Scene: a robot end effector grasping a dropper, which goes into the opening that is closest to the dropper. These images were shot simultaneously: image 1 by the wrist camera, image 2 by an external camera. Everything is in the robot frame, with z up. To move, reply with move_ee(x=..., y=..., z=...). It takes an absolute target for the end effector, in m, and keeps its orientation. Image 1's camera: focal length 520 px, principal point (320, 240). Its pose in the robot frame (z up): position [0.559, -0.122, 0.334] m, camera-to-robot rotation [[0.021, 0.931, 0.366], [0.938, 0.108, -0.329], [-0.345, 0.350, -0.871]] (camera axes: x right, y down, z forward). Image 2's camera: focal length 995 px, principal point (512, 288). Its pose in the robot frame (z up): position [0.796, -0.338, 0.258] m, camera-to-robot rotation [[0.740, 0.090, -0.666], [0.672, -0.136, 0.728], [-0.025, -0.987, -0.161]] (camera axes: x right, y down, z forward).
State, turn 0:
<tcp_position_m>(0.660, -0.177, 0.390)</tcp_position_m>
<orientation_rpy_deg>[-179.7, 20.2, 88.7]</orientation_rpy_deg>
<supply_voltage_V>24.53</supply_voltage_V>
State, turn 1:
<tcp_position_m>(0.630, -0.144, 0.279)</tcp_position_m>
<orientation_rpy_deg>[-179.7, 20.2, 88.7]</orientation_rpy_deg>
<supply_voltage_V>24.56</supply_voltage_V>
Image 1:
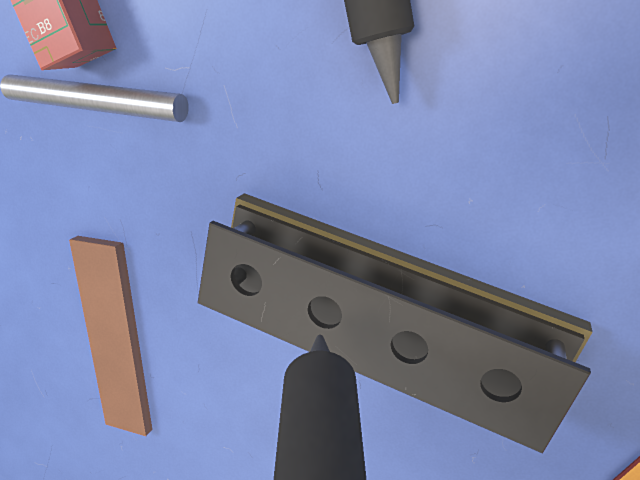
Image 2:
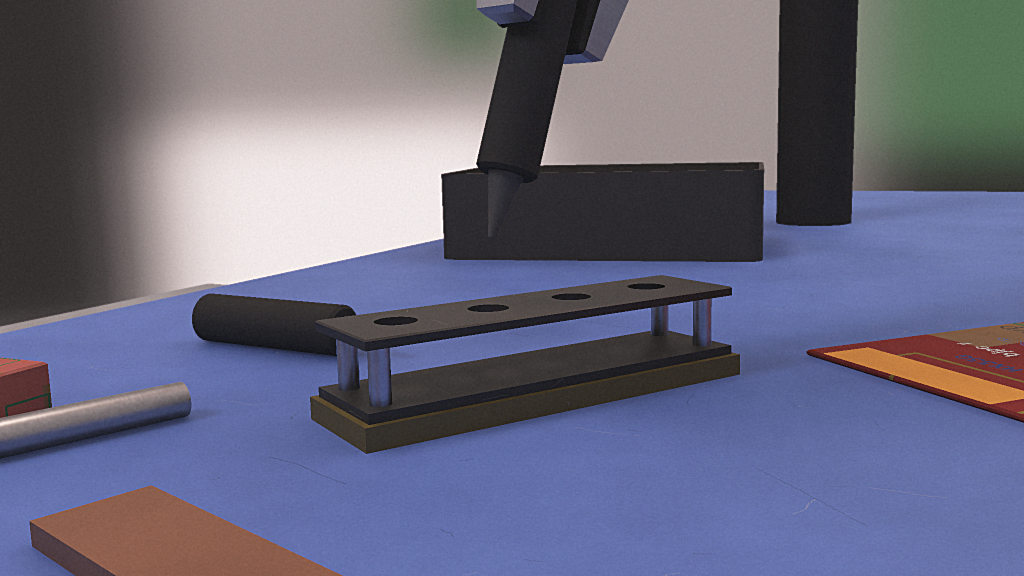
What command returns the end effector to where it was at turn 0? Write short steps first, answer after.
Now at (0.630, -0.144, 0.279)
Move by (0.030, -0.033, 0.111)
x: 0.630 + 0.030 = 0.660
y: -0.144 - 0.033 = -0.177
z: 0.279 + 0.111 = 0.390
Answer: move_ee(x=0.660, y=-0.177, z=0.390)

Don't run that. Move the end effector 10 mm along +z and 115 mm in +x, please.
move_ee(x=0.745, y=-0.144, z=0.289)

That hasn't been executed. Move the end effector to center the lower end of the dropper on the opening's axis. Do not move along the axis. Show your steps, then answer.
Now at (0.630, -0.144, 0.279)
Move by (0.003, -0.005, 0.000)
x: 0.630 + 0.003 = 0.633
y: -0.144 - 0.005 = -0.149
z: 0.279 + 0.000 = 0.279
Answer: move_ee(x=0.633, y=-0.149, z=0.279)
